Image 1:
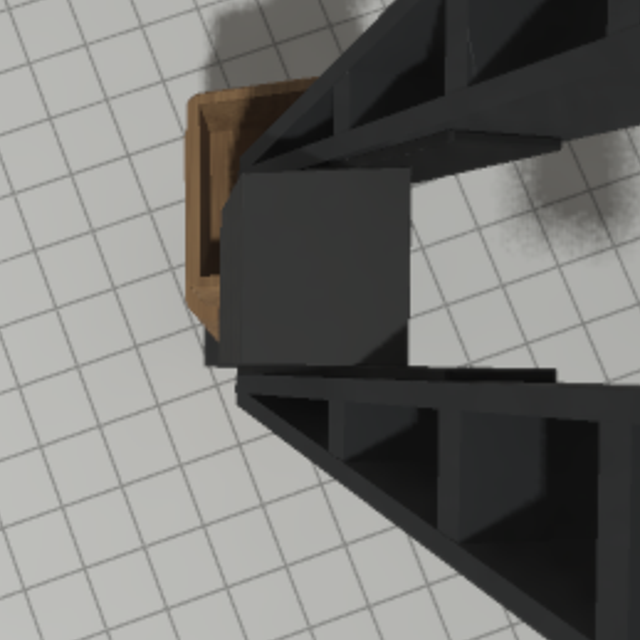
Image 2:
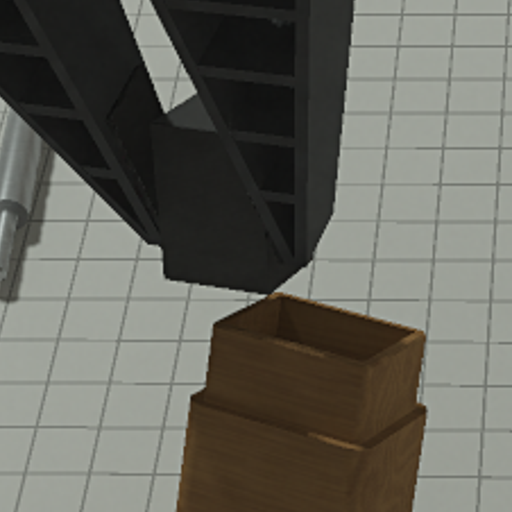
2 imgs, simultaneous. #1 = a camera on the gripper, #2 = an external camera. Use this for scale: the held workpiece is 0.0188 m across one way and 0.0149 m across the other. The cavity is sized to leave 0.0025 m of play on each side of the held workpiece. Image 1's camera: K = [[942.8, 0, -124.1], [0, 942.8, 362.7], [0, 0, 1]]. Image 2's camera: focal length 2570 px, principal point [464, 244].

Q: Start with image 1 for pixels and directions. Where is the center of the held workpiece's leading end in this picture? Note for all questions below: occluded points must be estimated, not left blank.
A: [284, 287]

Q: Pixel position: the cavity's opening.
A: [280, 181]

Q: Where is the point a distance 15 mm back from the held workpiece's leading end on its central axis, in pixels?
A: [304, 276]

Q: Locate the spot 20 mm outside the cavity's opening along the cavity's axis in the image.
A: [269, 130]

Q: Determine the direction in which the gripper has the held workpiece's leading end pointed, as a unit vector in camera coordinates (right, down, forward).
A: [0.27, -0.01, 0.96]

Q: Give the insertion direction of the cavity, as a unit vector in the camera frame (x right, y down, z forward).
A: [0.44, 0.12, 0.89]

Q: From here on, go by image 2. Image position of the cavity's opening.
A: [321, 327]

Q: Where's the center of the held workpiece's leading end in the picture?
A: [239, 269]

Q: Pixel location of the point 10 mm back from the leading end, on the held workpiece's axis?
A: [234, 211]

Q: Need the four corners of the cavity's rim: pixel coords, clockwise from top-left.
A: [224, 323], [281, 295], [415, 331], [363, 361]

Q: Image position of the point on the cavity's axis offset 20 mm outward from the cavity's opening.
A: [338, 205]

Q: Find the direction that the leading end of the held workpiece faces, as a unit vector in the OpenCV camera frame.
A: [0.04, 0.92, 0.39]

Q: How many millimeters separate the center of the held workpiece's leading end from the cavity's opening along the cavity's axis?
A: 5.8 mm

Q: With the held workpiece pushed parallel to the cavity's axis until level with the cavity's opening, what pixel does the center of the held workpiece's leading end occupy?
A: [234, 304]

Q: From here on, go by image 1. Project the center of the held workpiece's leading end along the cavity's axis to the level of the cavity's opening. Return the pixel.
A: [286, 295]

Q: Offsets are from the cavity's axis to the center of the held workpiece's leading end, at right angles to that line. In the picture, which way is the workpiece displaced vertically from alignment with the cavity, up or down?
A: Down

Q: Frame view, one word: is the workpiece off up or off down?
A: down

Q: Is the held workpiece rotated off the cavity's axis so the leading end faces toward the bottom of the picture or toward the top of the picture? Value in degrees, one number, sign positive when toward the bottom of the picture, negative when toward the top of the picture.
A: -7

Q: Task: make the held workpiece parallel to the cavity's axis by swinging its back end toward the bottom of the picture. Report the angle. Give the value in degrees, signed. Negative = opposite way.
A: -7

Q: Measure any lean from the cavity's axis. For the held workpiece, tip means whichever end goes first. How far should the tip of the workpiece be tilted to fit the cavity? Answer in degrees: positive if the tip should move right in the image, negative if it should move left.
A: +10°
